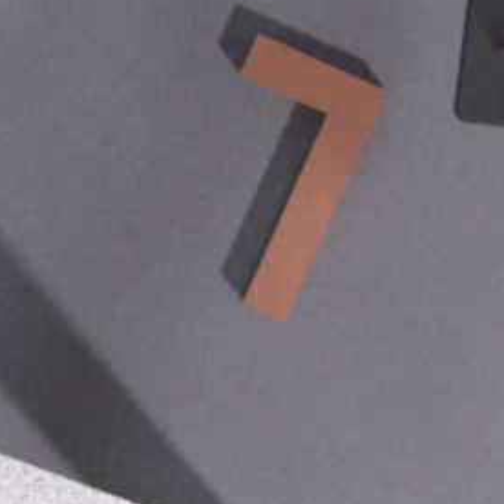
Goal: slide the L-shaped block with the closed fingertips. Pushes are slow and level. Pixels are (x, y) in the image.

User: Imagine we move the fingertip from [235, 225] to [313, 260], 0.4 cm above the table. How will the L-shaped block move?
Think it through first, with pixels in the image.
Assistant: In the image, it goes mostly right.
The center of mass is at [308, 162].
The push's line passes below the center of mass.
Pushing right, below the center of mass, turns it counterclockwise.
Answer: It slides, and turns counterclockwise by about 20° (seen from above).
